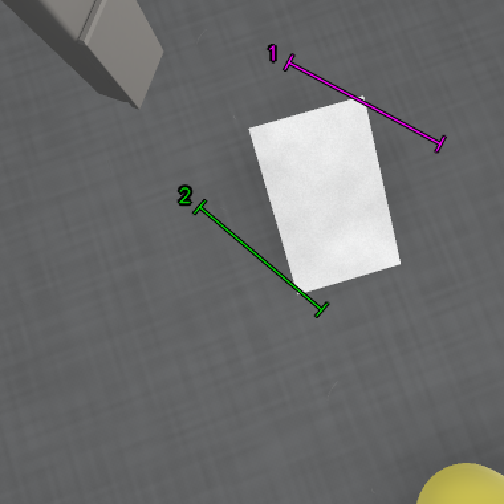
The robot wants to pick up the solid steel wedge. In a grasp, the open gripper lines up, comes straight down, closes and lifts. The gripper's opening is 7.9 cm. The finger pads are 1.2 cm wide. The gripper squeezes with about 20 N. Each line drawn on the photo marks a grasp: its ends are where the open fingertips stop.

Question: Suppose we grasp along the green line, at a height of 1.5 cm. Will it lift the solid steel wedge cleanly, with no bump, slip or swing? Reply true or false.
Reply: false
